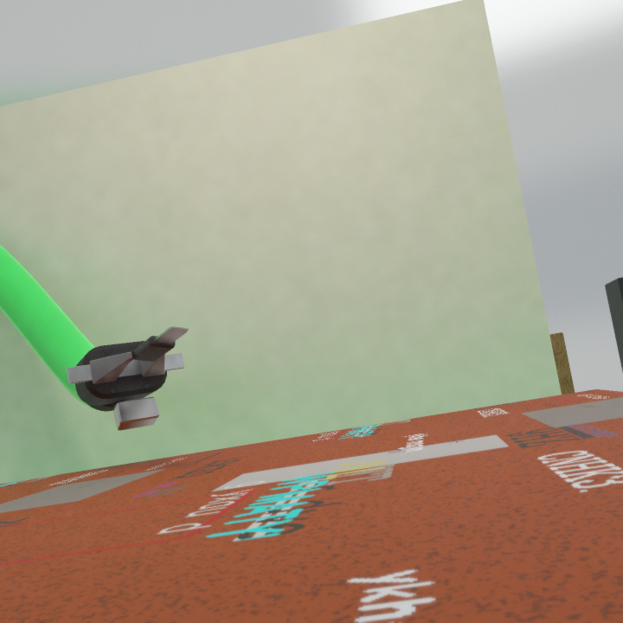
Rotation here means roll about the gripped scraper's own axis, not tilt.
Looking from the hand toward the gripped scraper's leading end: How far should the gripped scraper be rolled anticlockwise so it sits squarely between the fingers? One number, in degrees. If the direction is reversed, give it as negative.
-13

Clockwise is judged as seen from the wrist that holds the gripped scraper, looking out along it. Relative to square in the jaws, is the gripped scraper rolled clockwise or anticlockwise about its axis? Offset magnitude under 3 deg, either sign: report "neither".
anticlockwise

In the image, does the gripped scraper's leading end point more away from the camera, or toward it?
toward
